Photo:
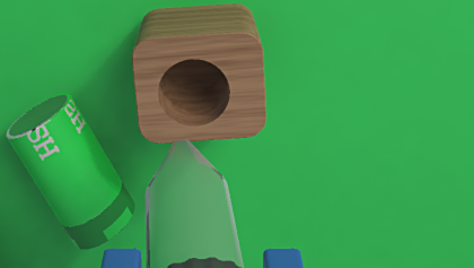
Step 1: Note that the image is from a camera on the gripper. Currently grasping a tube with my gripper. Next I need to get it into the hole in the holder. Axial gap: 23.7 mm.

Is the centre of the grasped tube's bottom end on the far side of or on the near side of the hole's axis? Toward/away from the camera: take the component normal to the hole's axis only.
Far side
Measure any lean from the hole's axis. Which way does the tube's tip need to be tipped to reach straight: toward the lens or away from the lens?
Away from the lens, by 10°.
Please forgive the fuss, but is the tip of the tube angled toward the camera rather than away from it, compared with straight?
Yes
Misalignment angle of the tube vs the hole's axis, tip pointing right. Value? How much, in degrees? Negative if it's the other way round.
-6
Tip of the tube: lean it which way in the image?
Right
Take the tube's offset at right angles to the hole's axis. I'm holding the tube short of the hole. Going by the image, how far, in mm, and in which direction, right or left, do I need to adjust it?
3 mm, right
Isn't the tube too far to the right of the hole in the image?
No
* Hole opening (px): (193, 93)
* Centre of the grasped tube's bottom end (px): (181, 146)
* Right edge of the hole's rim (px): (229, 94)
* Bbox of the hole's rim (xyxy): [157, 59, 229, 126]
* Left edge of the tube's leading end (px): (172, 146)
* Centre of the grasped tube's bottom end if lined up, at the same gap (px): (193, 128)
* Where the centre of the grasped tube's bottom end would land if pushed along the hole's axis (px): (183, 108)
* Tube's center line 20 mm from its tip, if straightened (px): (179, 186)
